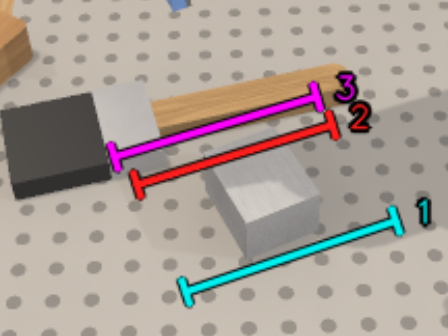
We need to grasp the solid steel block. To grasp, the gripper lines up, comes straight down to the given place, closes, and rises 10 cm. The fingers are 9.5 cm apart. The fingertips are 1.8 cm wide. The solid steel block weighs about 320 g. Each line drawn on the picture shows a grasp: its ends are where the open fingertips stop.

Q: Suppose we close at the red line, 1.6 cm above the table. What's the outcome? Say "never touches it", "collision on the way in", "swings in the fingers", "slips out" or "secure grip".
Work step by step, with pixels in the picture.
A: Open fingertips: (137, 184) and (332, 124)
Way in: clear.
The fingers overlap it by 1.0 cm from their tips.
Width at the pads: 3.5 cm
Once gripped, the pads press on it head-on.
Weight: about 320 g
Center of mass: (260, 191), 1.9 cm horizontally from the middle of where it's gripped
The pads can hold that.
Answer: secure grip
